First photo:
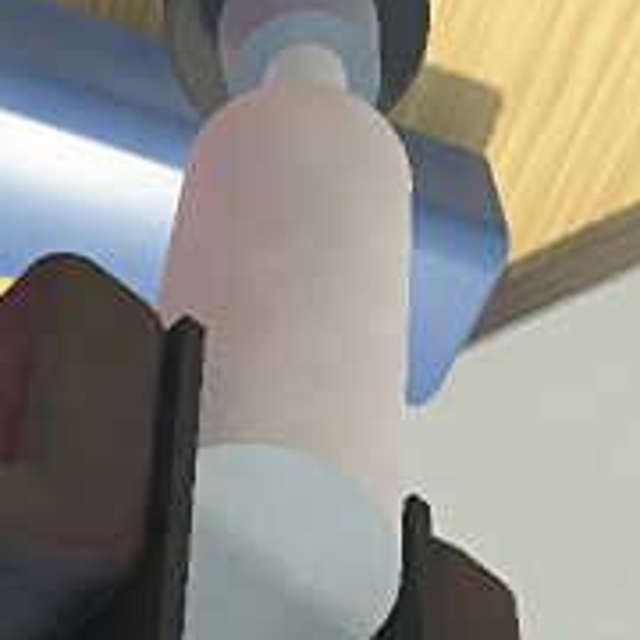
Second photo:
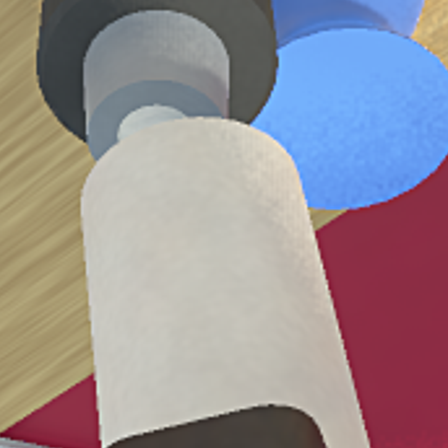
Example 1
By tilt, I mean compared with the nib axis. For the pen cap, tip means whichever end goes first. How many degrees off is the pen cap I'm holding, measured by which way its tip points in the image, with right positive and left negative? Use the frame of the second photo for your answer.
-5°
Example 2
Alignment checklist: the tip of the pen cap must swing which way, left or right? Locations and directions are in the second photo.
right
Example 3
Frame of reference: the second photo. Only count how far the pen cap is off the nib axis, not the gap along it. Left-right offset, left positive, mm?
-2 mm
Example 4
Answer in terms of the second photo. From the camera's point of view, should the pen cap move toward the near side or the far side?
Toward the far side.
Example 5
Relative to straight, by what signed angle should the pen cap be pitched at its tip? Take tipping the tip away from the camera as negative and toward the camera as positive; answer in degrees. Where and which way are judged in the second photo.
-3°
